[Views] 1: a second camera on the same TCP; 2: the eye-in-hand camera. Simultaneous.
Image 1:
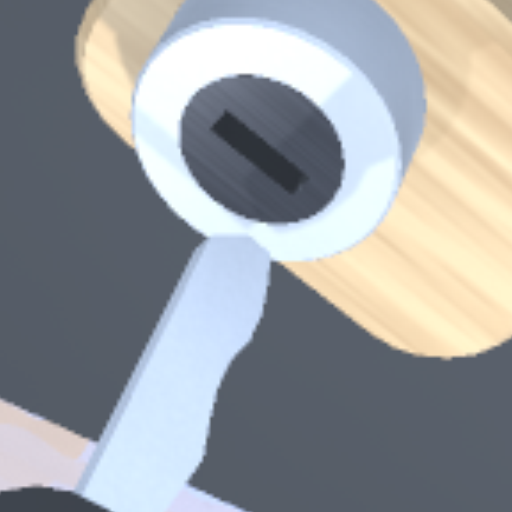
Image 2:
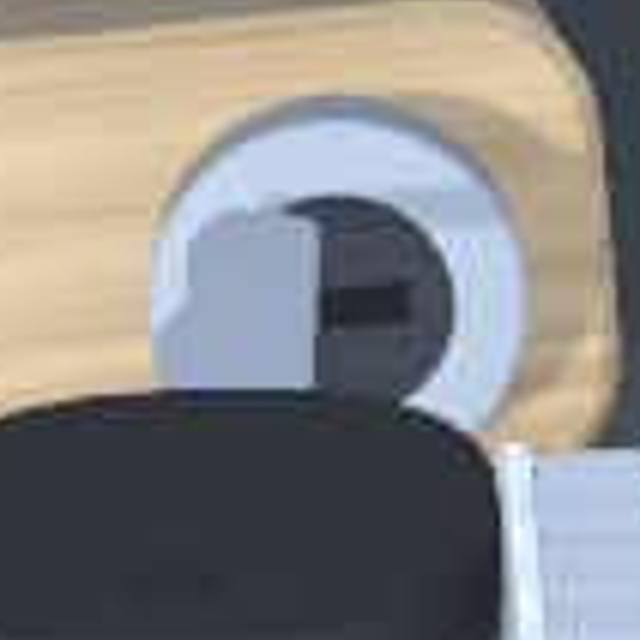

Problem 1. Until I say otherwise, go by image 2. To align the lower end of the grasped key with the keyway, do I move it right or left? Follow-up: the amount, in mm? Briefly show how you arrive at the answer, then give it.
Tip at [246, 229], keyway at [337, 308]
Gap along the axis ≈ 3.0 mm
Pushed straight in, it lands at [248, 216]
Its miss has a component of 92.8 px left
Scale that way ≈ 16.07 px/mm
Offset = 92.8 / 16.07 = 5.8 mm
Answer: right, 5.8 mm
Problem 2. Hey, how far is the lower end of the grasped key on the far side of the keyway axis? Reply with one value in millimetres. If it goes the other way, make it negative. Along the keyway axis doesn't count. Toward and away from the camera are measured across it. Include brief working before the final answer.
Image 2: tip at [246, 229], keyway at [337, 308]
Image 1: tip at [251, 250], keyway at [260, 153]
Let g be the gap along the axis, d the offset away from image 2's camera, and s the offset to the right in image 2
s ≈ -5.8 mm
In image 2 it looks -4.9 mm out along the axis: 0.31 g + 0.95 d + 0.07 s = -4.9
In image 1 it looks 7.6 mm out along the axis: 0.66 g - 0.7 d - 0.27 s = 7.6
Solving: g = 3.1 mm, d = -5.7 mm
Answer: -5.7
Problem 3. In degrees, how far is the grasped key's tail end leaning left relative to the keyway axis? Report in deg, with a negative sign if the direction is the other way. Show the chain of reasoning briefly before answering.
Tip at [246, 229]
50 mm back along its center line: [177, 603]
If it were straight, that would be at [199, 601]
The difference has a component of 21.1 px left
At about 27.38 px/mm, that's 21.1 / 27.38 = 0.8 mm
Its tail end leans asin(0.8 / 50) = 1° that way, so its tip points right
Answer: 1
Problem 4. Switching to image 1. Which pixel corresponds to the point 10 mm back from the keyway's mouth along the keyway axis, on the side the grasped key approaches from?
[220, 230]
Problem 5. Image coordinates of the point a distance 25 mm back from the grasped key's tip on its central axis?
[153, 460]
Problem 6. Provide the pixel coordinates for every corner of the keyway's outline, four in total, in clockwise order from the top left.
[226, 109], [310, 177], [291, 195], [209, 129]
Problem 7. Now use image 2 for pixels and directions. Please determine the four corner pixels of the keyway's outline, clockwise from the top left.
[262, 294], [407, 280], [411, 322], [267, 337]
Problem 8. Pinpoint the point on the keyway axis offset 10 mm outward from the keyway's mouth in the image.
[338, 362]
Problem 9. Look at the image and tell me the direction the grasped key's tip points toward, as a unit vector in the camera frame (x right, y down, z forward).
[0.00, -0.14, 0.99]
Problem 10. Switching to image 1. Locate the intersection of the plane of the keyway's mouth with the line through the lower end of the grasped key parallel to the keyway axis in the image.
[262, 228]
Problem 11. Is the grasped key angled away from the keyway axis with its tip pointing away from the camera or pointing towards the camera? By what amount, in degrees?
0 deg
